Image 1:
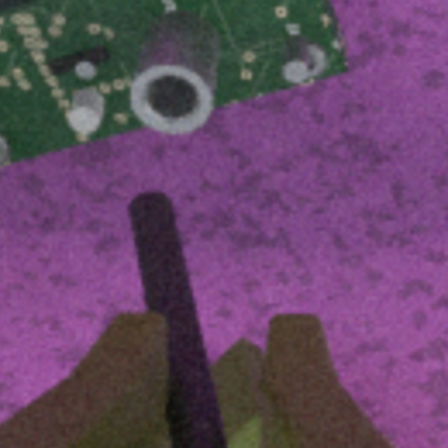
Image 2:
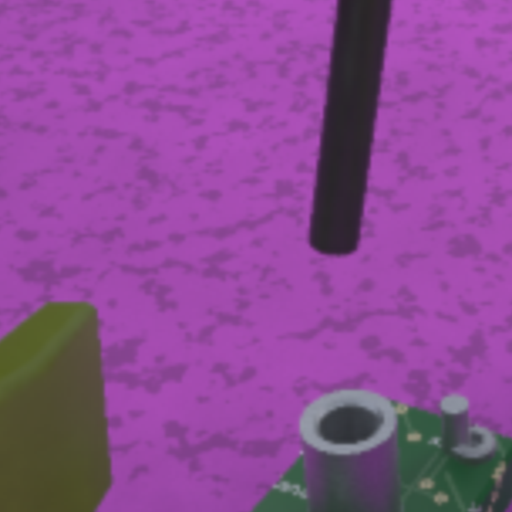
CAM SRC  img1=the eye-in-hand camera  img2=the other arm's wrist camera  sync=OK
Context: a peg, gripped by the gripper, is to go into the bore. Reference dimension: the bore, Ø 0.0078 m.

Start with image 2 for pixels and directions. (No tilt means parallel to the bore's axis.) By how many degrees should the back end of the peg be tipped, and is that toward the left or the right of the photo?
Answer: 11°, toward the left.

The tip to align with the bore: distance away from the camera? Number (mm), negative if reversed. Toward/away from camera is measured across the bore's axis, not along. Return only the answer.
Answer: 0

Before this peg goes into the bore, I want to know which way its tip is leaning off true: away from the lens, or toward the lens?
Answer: Toward the lens

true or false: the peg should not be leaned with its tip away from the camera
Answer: false

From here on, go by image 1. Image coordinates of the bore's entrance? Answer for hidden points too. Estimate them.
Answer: x=171, y=100

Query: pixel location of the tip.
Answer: x=150, y=206

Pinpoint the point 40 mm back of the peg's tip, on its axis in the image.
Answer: x=194, y=423

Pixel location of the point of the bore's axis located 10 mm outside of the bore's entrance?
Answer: x=163, y=137

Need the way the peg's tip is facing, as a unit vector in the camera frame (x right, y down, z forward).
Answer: [-0.24, -0.61, 0.75]

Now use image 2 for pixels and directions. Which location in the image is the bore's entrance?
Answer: x=348, y=420

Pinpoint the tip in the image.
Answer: x=332, y=247

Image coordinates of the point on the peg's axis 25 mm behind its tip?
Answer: x=359, y=43

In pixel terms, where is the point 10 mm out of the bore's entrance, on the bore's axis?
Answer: x=342, y=359

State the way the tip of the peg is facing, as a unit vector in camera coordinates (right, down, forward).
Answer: [-0.17, 0.92, 0.35]

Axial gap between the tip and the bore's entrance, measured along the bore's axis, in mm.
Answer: 26 mm

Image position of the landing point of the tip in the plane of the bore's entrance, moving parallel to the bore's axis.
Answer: x=347, y=420

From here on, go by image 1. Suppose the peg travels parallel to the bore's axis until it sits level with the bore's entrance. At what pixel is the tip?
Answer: x=171, y=99
